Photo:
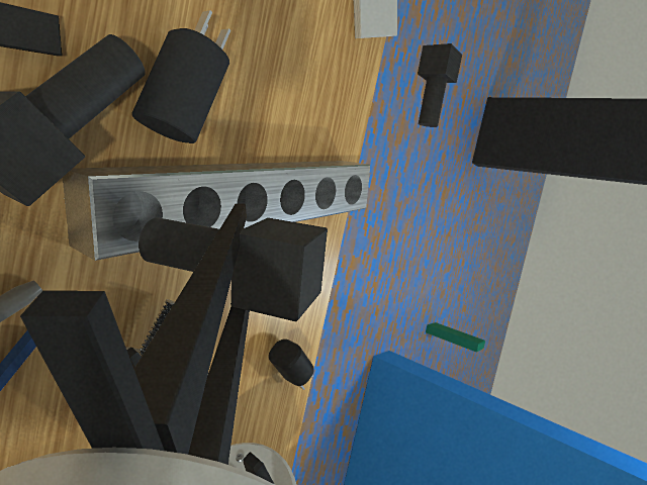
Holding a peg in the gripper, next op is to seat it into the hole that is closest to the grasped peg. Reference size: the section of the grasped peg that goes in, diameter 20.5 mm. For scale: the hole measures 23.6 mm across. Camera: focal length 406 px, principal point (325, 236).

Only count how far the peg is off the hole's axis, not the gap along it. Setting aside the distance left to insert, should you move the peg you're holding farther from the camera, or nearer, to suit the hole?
Nearer

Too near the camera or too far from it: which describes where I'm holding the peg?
Too far from it.

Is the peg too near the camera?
No

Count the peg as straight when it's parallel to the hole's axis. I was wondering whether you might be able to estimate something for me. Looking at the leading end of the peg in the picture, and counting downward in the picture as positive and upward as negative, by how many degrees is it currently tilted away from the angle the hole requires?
+9°

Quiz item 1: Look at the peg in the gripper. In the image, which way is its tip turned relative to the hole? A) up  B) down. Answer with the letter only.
B

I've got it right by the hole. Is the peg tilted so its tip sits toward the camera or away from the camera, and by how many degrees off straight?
Tip toward the camera, 21°

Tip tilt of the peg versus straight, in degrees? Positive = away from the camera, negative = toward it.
-21°

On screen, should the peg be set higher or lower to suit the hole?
higher

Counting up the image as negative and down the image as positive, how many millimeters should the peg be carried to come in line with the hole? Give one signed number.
-7.3 mm

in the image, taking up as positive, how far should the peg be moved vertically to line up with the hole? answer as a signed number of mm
+7.3 mm
